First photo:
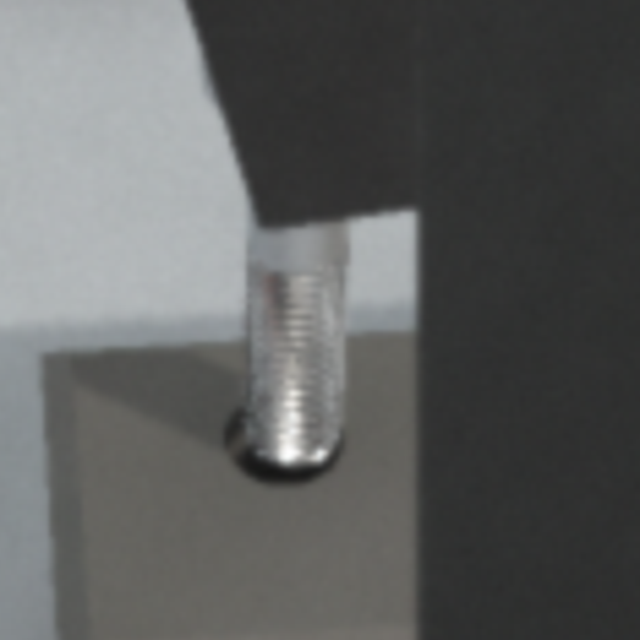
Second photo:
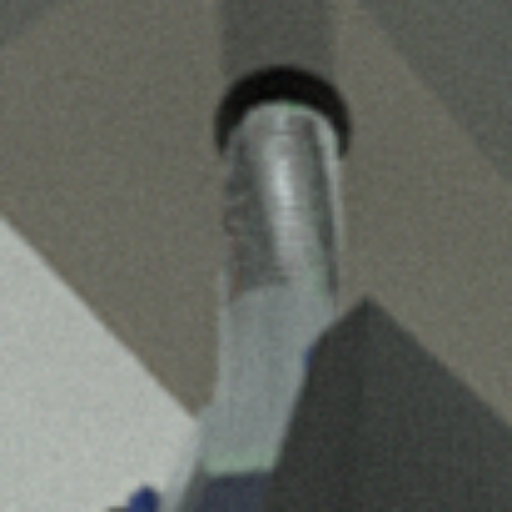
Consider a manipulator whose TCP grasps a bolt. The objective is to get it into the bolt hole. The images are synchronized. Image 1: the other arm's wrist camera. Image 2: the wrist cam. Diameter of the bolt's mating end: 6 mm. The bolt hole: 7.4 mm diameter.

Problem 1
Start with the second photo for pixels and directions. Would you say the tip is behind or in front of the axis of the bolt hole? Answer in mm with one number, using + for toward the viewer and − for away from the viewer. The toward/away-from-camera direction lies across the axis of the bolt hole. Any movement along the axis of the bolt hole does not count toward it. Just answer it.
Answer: -0.6
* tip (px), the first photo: (292, 427)
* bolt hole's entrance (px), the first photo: (284, 438)
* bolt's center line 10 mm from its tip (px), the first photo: (295, 325)
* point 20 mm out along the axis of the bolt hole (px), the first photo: (288, 226)
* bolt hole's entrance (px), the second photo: (282, 128)
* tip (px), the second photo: (283, 151)
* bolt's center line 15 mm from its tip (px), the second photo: (281, 300)
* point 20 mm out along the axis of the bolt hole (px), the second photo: (280, 328)
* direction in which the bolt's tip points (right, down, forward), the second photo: [0.00, -0.58, 0.81]
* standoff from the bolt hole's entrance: 1.4 mm
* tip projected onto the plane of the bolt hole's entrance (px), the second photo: (283, 138)
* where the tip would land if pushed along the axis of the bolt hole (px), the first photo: (292, 441)
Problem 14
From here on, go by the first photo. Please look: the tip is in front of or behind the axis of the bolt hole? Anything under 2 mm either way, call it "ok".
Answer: ok
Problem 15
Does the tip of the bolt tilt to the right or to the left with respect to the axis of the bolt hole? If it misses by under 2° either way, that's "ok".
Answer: ok
